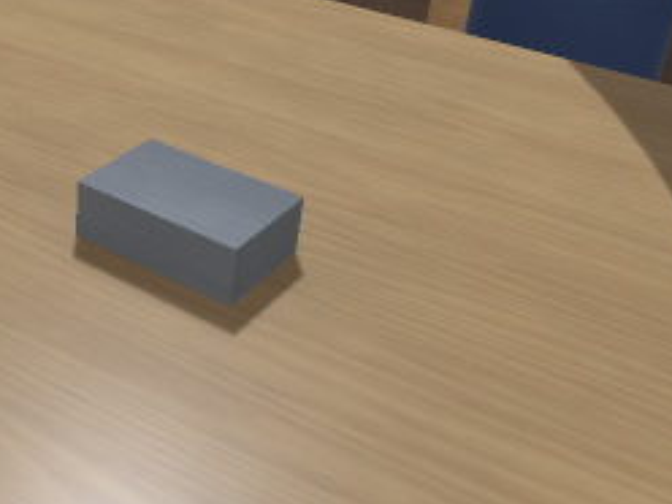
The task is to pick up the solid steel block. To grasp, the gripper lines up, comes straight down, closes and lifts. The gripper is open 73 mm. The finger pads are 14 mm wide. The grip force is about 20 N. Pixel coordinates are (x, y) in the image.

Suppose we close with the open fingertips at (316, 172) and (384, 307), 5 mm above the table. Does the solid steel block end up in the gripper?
No.
